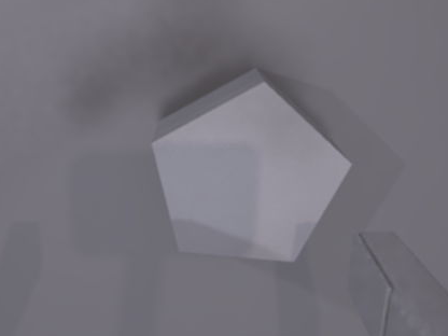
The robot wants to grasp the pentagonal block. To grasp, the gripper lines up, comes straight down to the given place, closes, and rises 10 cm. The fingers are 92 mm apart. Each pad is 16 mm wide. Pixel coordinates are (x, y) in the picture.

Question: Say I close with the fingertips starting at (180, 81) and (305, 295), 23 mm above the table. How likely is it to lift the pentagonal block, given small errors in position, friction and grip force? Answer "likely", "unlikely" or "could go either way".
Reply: could go either way
